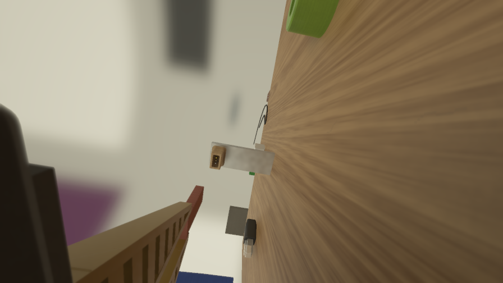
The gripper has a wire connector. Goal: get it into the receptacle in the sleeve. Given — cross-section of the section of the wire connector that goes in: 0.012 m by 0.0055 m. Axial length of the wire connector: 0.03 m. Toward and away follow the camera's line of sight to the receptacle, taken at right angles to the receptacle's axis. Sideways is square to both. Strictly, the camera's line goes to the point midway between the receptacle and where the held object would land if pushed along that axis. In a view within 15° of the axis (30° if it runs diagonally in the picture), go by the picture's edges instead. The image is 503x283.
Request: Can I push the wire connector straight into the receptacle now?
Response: Yes. It's lined up and straight, so push it straight in.
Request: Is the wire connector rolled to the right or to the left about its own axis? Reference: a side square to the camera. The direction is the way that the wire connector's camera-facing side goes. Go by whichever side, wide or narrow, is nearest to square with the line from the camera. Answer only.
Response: left
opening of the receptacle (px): (215, 161)
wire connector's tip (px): (199, 193)
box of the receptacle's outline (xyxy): [211, 154, 219, 167]
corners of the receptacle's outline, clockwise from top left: (213, 154), (219, 155), (218, 167), (211, 166)
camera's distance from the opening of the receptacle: 16.8 cm
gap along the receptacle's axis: 53.1 mm
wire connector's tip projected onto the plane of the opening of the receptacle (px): (215, 161)
